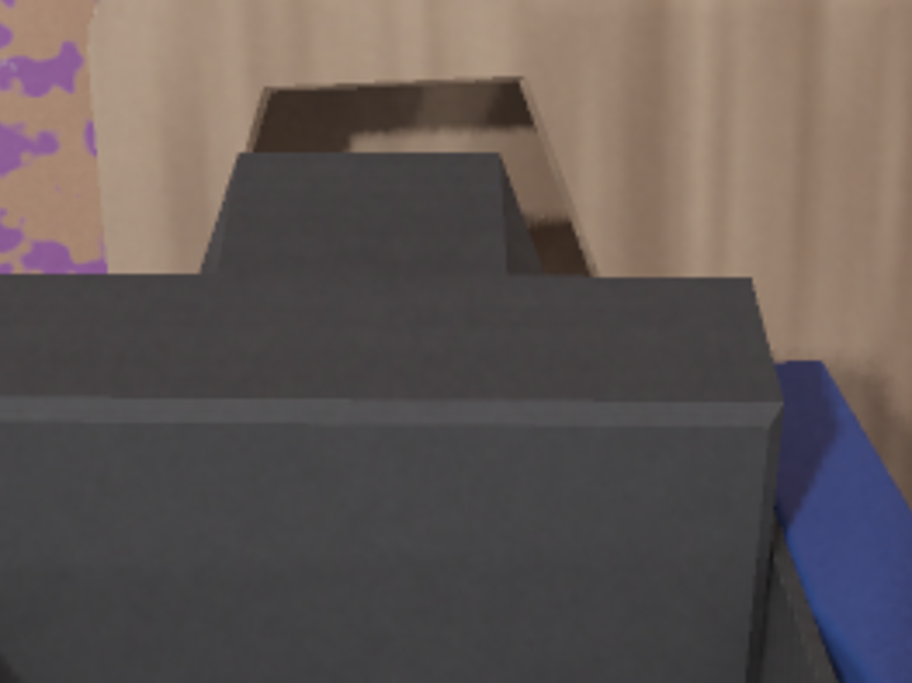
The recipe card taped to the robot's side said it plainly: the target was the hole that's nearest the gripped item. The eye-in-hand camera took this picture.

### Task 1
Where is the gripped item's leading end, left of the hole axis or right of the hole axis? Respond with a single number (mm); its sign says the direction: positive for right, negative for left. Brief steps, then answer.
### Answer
Leading end at (371, 298), hole at (400, 241)
Gap along the axis ≈ 8.3 mm
Pushed straight in, it lands at (369, 250)
Its miss has a component of 31.3 px left
Scale that way ≈ 10.77 px/mm
Offset = 31.3 / 10.77 = 2.9 mm
Answer: -2.9

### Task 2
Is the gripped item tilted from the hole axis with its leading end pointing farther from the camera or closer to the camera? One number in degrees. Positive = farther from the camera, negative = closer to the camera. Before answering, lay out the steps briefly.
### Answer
Leading end at (371, 298)
30 mm back along its center line: (359, 559)
If it were straight, that would be at (382, 522)
The difference has a component of 37.9 px farther from the camera
At about 11.49 px/mm, that's 37.9 / 11.49 = 3.3 mm
Its rear end leans asin(3.3 / 30) = 6° that way, so its leading end points closer to the camera
Answer: -6

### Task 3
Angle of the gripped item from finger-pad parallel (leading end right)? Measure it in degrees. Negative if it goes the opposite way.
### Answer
3

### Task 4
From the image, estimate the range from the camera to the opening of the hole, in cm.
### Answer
16.9 cm
